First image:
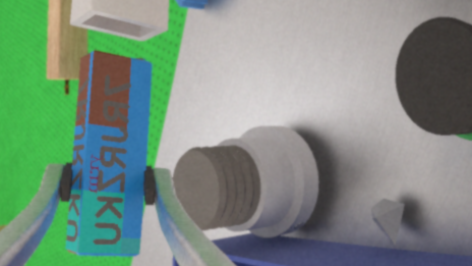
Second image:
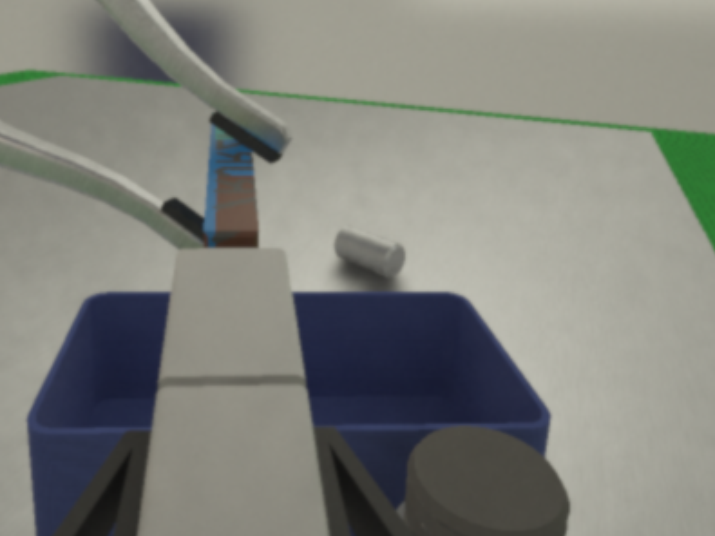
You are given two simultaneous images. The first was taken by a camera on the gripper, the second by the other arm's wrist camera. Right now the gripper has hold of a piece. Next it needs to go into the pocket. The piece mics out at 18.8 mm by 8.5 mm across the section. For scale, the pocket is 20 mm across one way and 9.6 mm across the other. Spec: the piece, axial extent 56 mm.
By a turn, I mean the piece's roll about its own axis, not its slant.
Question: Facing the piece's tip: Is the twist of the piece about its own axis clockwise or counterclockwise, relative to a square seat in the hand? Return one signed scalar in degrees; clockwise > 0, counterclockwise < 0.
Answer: -27
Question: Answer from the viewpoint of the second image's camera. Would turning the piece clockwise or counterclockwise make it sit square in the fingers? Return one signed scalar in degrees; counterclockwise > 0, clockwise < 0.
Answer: -27
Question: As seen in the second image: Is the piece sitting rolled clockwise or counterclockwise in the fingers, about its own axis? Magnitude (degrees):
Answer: counterclockwise, 27°
